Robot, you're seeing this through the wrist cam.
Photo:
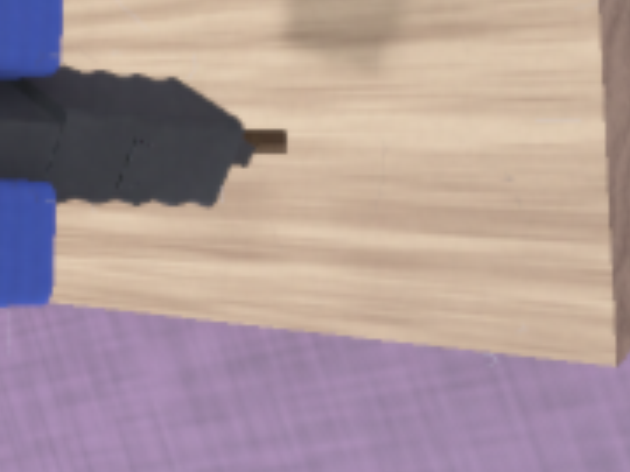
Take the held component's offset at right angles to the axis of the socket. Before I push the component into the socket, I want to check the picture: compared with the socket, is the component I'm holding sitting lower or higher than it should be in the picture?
higher

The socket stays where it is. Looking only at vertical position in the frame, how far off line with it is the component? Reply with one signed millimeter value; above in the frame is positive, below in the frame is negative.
+1 mm

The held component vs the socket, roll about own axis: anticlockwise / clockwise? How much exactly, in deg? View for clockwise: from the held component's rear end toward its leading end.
clockwise, 25.5 deg

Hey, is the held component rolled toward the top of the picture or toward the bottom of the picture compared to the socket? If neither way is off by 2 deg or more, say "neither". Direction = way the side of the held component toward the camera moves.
down

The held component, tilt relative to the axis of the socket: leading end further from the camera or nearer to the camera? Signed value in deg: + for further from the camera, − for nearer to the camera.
-9.6

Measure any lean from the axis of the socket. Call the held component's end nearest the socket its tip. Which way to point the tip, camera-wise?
Away from the camera.

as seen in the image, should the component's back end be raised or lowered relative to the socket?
it should be lowered.

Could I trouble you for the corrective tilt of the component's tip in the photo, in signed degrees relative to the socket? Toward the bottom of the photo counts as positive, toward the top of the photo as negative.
-14.2°

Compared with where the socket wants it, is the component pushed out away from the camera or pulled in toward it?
Pulled in

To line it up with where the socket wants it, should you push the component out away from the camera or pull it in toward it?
Push out

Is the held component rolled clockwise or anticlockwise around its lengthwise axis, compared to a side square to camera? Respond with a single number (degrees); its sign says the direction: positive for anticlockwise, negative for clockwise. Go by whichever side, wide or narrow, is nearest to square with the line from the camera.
-23.7
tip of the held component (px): (232, 143)
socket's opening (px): (260, 141)
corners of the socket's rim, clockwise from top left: (233, 129), (286, 129), (287, 154), (234, 153)
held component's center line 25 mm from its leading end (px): (37, 130)
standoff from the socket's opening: 1.6 cm
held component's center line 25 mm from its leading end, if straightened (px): (85, 188)
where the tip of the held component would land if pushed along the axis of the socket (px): (306, 121)
